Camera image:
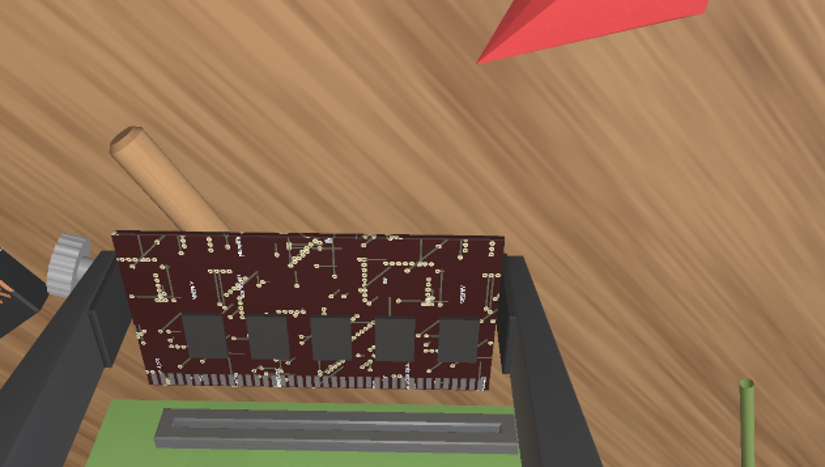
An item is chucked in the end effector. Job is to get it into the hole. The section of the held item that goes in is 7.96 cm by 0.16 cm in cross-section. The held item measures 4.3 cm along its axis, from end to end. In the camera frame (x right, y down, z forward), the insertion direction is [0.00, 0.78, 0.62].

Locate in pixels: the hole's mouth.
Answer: (337, 425)

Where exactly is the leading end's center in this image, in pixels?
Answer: (318, 385)

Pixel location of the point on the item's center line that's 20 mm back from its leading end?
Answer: (314, 321)

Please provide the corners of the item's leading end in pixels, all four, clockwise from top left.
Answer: (158, 380), (480, 386), (480, 391), (157, 385)

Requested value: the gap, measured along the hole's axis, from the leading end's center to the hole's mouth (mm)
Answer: 14

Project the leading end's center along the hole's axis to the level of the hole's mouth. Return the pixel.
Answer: (321, 425)
